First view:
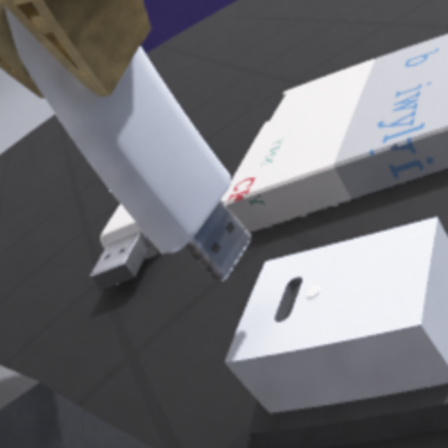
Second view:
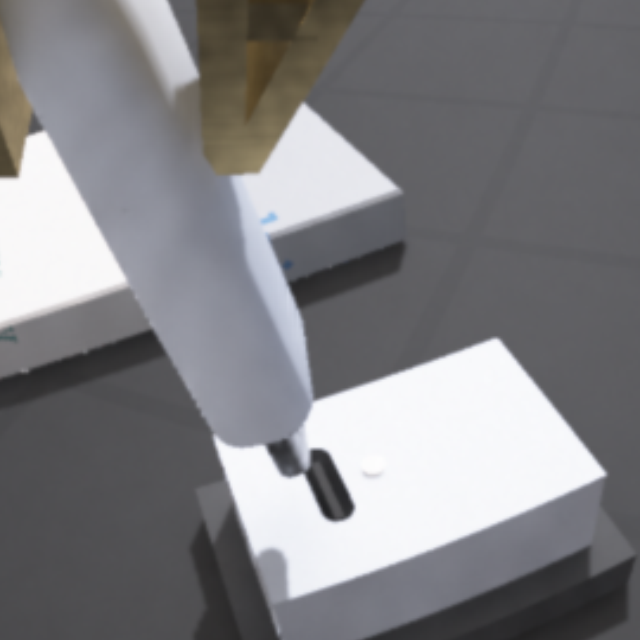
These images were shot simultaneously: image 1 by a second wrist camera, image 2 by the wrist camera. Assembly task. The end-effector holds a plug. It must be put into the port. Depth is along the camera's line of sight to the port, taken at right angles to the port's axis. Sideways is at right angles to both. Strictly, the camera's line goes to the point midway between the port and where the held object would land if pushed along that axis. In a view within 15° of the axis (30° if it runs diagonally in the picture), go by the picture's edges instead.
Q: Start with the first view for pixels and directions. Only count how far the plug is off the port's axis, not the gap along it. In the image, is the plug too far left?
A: Yes
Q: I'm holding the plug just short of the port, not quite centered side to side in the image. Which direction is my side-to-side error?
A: Leftward.
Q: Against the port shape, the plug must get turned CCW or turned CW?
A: CCW
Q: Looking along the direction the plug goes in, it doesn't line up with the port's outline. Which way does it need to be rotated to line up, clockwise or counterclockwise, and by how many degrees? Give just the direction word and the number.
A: counterclockwise 13
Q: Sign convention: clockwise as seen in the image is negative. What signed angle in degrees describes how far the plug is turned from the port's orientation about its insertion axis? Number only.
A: -13
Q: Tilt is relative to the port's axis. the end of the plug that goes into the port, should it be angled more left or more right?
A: left
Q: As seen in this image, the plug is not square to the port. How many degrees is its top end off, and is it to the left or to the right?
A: 8 degrees, to the left
